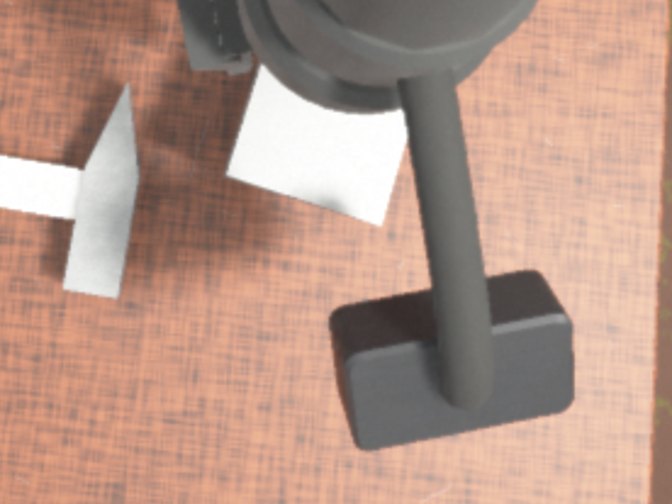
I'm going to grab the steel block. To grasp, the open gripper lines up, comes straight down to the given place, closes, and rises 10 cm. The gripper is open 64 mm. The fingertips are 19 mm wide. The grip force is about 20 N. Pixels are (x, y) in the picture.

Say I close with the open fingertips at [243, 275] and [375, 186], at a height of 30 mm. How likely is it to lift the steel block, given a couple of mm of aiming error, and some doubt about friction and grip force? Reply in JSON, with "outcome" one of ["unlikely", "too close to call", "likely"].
{"outcome": "unlikely"}
